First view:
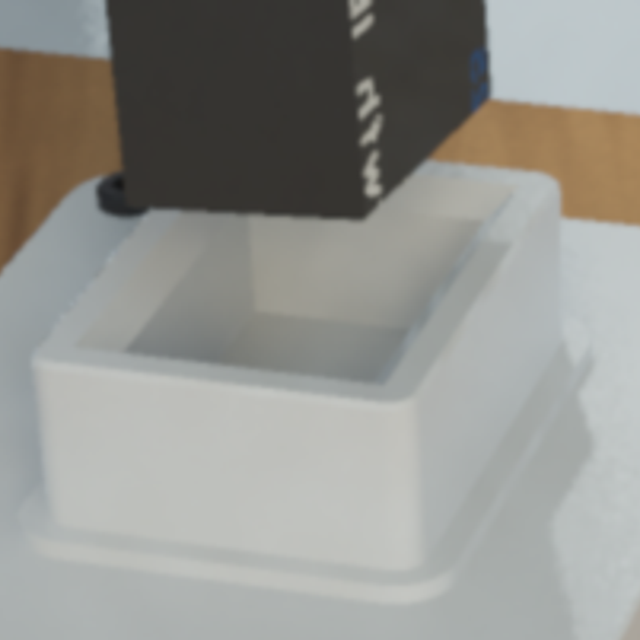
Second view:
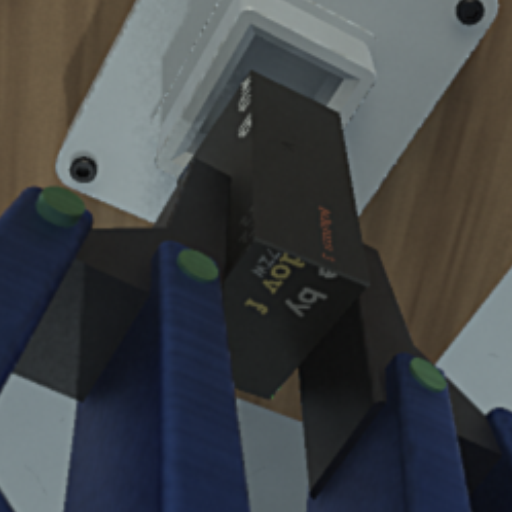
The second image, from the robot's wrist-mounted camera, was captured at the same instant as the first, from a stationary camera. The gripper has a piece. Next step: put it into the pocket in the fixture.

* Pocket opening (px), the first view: [302, 264]
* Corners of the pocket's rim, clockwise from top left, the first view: [245, 168], [483, 194], [365, 367], [112, 336]
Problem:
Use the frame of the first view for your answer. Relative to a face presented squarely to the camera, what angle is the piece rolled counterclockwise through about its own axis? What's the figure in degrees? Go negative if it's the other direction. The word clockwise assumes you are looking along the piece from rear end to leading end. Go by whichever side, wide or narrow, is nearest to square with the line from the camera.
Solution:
-23
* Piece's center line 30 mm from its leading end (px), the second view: [260, 275]
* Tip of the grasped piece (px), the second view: [257, 145]
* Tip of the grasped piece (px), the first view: [314, 153]
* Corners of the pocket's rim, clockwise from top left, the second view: [255, 38], [345, 83], [273, 196], [185, 157]
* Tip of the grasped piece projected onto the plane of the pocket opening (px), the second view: [256, 123]
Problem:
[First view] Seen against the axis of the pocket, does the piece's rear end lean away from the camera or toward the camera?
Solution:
Away
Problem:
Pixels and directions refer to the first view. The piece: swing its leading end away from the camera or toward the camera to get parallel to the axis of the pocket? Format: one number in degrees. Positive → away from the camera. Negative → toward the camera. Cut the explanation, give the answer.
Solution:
7
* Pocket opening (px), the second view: [264, 121]
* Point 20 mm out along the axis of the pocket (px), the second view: [266, 180]
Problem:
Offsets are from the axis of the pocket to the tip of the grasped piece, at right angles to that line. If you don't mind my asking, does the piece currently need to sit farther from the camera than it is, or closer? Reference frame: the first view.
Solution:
closer
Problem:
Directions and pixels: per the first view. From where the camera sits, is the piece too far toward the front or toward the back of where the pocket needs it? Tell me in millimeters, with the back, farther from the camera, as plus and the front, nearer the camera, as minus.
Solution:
+1 mm
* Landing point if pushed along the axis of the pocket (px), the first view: [320, 258]
